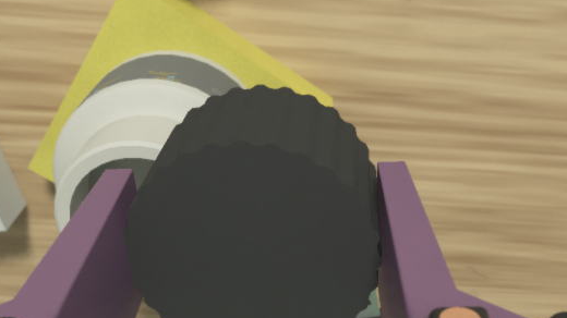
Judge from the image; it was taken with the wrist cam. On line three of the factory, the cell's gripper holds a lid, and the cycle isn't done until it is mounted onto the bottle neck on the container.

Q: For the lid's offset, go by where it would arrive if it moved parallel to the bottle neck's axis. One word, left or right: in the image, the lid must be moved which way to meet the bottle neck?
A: left
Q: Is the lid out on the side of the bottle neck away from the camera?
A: No
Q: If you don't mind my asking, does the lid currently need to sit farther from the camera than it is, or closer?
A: farther
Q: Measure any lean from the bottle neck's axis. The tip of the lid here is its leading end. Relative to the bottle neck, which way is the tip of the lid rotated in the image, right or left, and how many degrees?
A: Right, 3 degrees
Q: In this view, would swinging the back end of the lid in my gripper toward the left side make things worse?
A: Yes
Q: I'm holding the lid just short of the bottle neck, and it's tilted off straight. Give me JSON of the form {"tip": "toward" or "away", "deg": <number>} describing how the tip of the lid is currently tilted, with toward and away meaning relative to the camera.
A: {"tip": "toward", "deg": 2}
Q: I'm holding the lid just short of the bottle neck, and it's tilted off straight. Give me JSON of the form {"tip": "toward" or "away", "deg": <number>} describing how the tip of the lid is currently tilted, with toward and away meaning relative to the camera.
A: {"tip": "toward", "deg": 2}
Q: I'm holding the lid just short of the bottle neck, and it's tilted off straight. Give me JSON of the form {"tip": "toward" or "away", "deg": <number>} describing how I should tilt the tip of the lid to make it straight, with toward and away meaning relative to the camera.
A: {"tip": "away", "deg": 2}
